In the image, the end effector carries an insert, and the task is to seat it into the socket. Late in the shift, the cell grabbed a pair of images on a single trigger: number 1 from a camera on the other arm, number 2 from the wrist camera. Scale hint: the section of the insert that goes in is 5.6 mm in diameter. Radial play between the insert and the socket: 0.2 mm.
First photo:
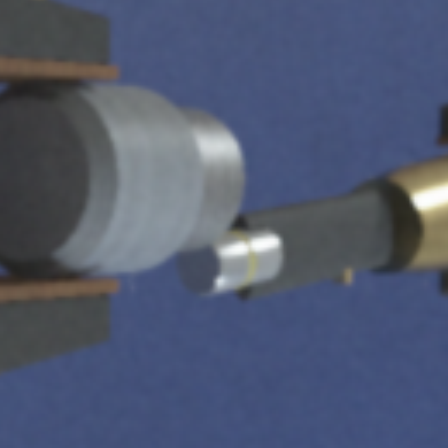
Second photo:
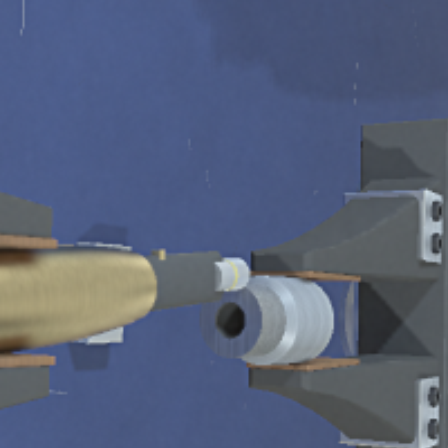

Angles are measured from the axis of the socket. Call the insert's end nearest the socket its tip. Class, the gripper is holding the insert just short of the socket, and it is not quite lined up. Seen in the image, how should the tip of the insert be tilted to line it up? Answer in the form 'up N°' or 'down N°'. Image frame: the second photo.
down 5°
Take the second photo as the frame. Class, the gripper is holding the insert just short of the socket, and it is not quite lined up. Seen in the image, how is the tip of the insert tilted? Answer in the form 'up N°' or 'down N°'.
up 5°
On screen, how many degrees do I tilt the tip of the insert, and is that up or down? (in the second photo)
5°, down
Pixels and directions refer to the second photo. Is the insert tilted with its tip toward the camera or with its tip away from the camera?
It's tilted 5° with its tip away from the camera.
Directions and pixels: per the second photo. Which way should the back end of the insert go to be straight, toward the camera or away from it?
Away from the camera, by 5°.
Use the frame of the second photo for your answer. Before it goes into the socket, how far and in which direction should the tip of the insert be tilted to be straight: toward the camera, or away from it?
5° toward the camera
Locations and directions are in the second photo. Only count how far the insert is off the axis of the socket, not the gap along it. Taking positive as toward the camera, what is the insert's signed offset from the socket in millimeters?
+1.4 mm
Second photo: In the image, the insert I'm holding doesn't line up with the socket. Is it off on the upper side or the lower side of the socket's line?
upper
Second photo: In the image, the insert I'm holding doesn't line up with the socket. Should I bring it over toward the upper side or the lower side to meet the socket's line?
lower
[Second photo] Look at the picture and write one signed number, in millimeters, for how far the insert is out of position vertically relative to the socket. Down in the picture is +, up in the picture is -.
-8.3 mm
